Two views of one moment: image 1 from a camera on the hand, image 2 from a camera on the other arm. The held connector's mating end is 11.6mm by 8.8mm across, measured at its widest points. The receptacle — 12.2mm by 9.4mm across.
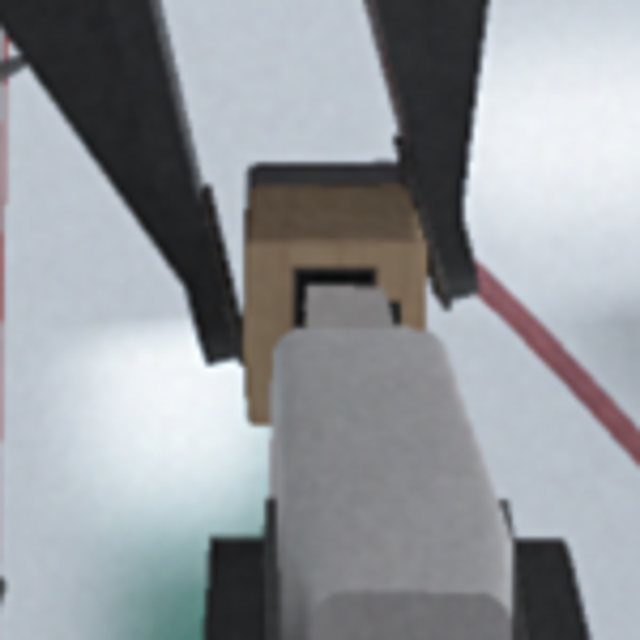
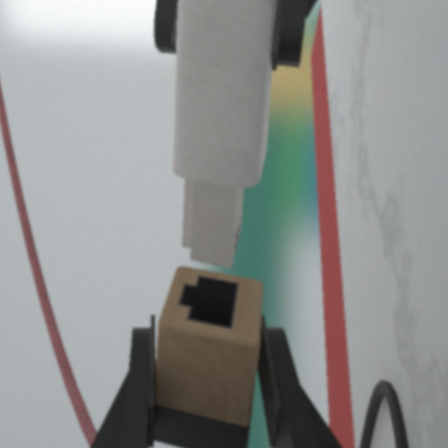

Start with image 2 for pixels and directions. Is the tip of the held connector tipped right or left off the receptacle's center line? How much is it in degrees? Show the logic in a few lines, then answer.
Tip at x=216, y=245
30 mm back along its center line: x=226, y=73
If it were straight, that would be at x=231, y=73
The difference has a component of 5.2 px left
At about 6.39 px/mm, that's 5.2 / 6.39 = 0.8 mm
Its tail end leans asin(0.8 / 30) = 2° that way, so its tip points right
So: 2° right
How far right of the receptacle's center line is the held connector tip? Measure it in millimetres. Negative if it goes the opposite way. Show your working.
Tip at x=216, y=245, receptacle at x=214, y=300
Gap along the axis ≈ 13.7 mm
Pushed straight in, it lands at x=210, y=316
Its miss has a component of 2.0 px left
Scale that way ≈ 5.64 px/mm
Offset = 2.0 / 5.64 = 0.4 mm
So: -0.4
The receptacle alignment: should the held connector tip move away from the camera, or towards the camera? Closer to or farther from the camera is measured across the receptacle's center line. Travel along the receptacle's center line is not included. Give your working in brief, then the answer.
Image 2: tip at x=216, y=245, receptacle at x=214, y=300
Image 1: tip at x=342, y=352, receptacle at x=335, y=334
Let g be the gap along the axis, d the offset away from image 2's camera, and s the offset to the right in image 2
s ≈ -0.4 mm
In image 2 it looks 8.4 mm out along the axis: 0.8 g + 0.6 d = 8.4
In image 1 it looks 1.5 mm out along the axis: 0.4 g + 0.92 d - 0.02 s = 1.5
Solving: g = 13.8 mm, d = -4.4 mm
So: away
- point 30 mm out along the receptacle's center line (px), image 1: x=353, y=502
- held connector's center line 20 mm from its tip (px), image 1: x=363, y=470
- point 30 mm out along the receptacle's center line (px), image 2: x=227, y=146
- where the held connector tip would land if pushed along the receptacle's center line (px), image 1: x=335, y=289
